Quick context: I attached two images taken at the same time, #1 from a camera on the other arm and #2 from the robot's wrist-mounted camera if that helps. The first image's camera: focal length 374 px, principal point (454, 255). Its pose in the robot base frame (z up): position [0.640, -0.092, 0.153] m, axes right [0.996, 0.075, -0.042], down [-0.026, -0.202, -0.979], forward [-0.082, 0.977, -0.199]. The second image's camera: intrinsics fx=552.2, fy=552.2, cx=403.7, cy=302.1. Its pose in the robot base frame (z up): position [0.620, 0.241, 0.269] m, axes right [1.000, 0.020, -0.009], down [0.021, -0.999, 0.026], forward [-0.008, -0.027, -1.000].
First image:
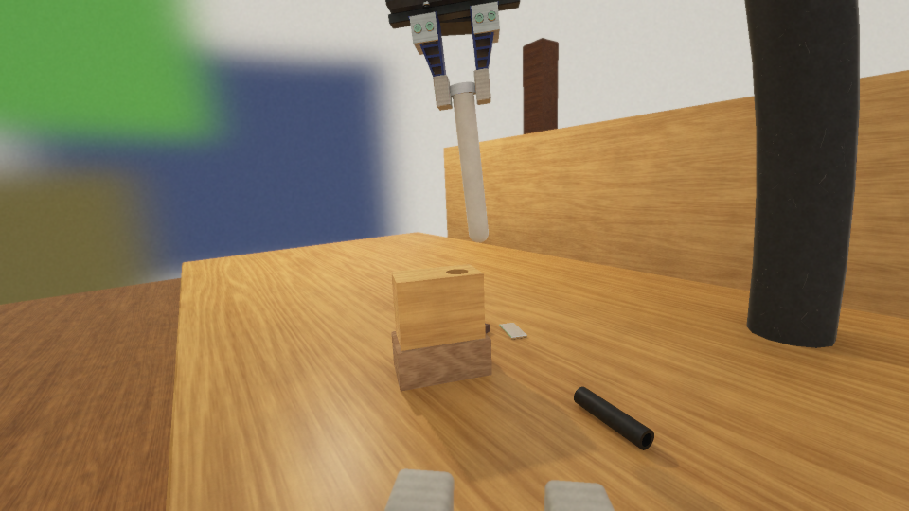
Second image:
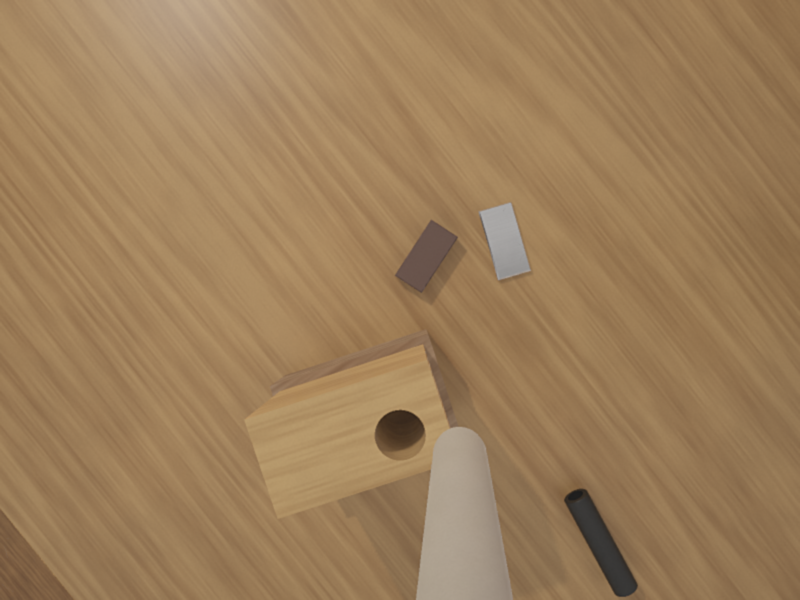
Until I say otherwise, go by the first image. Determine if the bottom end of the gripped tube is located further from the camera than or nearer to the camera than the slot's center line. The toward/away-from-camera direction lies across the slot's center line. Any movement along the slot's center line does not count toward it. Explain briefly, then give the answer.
The first image: tip at (479, 242), slot at (457, 271)
The second image: tip at (459, 446), slot at (400, 435)
Let g be the gap along the axis, d the offset away from the first image's camera, and s the offset to the right in the first image
s ≈ 18.2 mm
In the first image it looks 21.8 mm out along the axis: 0.97 g + 0.24 d - 0.01 s = 21.8
In the second image it looks 2.1 mm out along the axis: 0.26 g - 0.96 d - 0.08 s = 2.1
Solving: g = 22.1 mm, d = 2.3 mm
So: further

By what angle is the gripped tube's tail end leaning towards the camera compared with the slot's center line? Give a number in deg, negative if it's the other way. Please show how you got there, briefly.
If it were straight, the gripped tube would be seen about 80° from end-on
It's seen about 79° from end-on
Its tail end leans 80 - 79 = 1° nearer to the camera, so its tip points further from the camera
So: 1

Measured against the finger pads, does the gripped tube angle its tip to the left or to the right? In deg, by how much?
0°

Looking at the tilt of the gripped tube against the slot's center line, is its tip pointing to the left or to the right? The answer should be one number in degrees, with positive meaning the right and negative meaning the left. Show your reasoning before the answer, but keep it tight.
Tip at (479, 242)
50 mm back along its center line: (472, 176)
If it were straight, that would be at (477, 176)
The difference has a component of 5.5 px to the left
At about 1.35 px/mm, that's 5.5 / 1.35 = 4.1 mm
Its tail end leans asin(4.1 / 50) = 5° that way, so its tip points to the right
So: 5

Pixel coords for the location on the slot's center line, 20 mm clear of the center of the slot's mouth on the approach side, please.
(456, 246)

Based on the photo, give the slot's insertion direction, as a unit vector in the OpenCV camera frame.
[0.04, 0.98, 0.20]

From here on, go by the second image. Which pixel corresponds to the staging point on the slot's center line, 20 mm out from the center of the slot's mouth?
(399, 452)

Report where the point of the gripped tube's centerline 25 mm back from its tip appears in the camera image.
(460, 476)

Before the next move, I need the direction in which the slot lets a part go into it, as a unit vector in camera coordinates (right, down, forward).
[0.01, -0.03, 1.00]

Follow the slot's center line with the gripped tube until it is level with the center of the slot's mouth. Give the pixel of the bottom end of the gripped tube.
(453, 427)

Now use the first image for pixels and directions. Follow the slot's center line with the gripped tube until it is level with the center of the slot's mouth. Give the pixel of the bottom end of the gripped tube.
(480, 270)
